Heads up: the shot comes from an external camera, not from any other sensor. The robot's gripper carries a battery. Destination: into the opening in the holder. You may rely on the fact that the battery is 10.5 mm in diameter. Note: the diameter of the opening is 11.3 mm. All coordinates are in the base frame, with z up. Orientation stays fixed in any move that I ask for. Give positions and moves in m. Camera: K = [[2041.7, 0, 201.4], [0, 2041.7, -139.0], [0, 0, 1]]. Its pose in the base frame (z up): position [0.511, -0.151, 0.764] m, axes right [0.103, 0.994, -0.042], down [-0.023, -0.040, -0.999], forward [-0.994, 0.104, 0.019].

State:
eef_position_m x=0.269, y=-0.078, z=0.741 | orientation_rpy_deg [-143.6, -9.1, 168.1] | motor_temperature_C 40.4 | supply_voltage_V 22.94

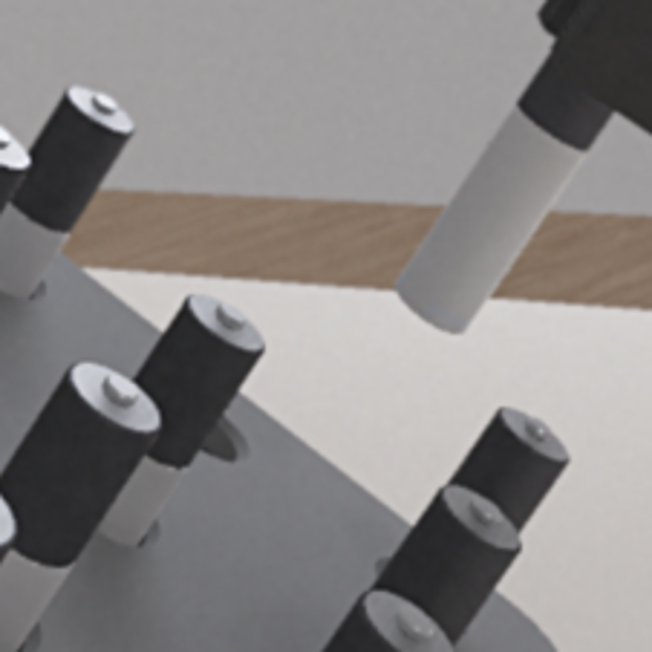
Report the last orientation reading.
[-143.6, -9.1, 168.1]
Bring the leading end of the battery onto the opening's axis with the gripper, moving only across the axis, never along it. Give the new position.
x=0.267, y=-0.090, z=0.750
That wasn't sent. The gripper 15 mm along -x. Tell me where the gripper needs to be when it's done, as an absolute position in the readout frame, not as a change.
x=0.254, y=-0.078, z=0.741
